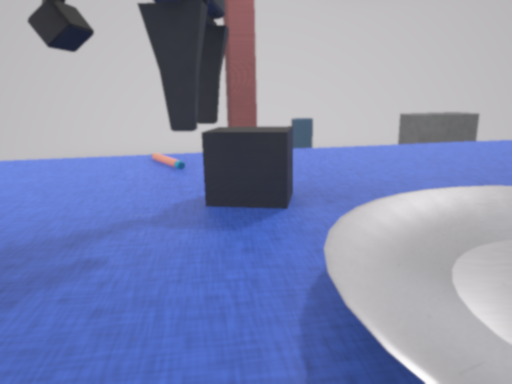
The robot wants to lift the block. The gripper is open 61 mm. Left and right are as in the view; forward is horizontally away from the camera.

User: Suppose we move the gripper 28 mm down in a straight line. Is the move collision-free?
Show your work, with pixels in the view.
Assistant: Path of the gripper's tip: (197, 126) to (199, 165)
Height above the table: 65 mm to 37 mm
After 6 mm, a finger hits the block at (209, 130).
Answer: No.
